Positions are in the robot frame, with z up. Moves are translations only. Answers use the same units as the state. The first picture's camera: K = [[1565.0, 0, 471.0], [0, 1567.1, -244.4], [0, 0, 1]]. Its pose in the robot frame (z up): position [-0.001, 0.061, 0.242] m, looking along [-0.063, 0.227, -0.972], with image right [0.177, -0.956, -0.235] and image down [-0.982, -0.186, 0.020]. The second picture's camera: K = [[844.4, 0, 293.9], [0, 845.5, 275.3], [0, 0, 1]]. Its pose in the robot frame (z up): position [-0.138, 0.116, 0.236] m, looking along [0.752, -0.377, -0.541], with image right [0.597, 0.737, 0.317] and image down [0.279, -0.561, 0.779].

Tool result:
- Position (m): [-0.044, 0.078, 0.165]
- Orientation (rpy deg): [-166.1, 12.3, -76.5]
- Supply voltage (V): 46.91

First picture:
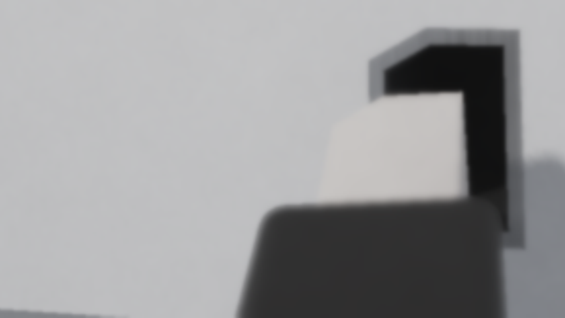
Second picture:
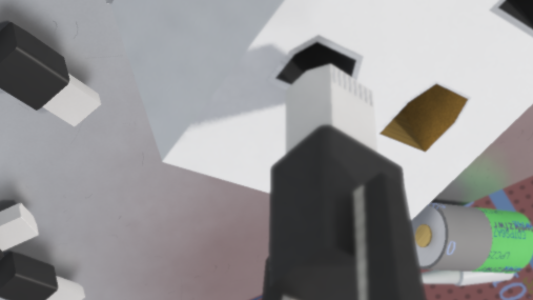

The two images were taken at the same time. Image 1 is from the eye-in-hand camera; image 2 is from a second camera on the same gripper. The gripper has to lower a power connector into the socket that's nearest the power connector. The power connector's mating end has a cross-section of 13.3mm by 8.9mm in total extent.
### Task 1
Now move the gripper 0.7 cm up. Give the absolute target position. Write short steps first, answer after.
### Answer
Now at [-0.044, 0.078, 0.165]
Move by [0.000, 0.000, 0.007]
x: -0.044 + 0.000 = -0.044
y: 0.078 + 0.000 = 0.078
z: 0.165 + 0.007 = 0.172
=> [-0.044, 0.078, 0.172]
